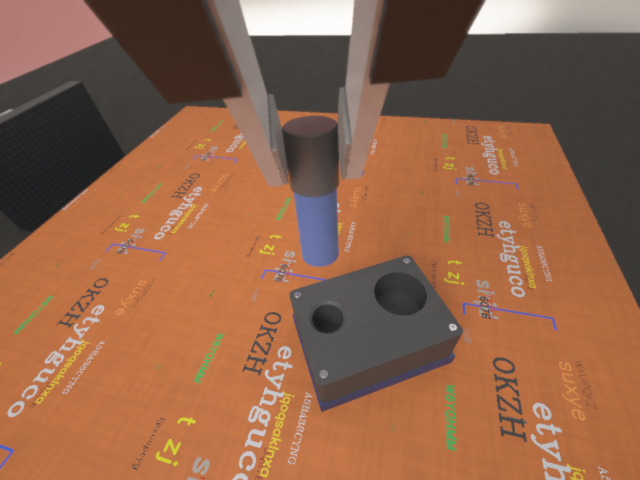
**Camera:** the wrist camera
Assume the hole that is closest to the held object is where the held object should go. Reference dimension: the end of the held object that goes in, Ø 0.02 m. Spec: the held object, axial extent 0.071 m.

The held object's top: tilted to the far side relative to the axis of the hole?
Yes
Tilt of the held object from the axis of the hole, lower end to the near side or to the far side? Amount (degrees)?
Near side, 6°
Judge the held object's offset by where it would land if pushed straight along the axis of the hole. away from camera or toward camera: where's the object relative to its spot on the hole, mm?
away from camera, 8.7 mm
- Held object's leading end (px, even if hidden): (320, 255)
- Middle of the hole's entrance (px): (327, 316)
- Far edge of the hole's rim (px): (326, 303)
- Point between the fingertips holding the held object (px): (312, 159)
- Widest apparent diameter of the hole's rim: 31 px
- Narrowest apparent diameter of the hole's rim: 28 px
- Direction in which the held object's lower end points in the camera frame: [0.06, 0.76, 0.64]
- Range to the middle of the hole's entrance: 20.7 cm
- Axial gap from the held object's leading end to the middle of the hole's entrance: 50.2 mm
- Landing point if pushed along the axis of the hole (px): (325, 304)
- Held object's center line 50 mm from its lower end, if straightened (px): (312, 178)
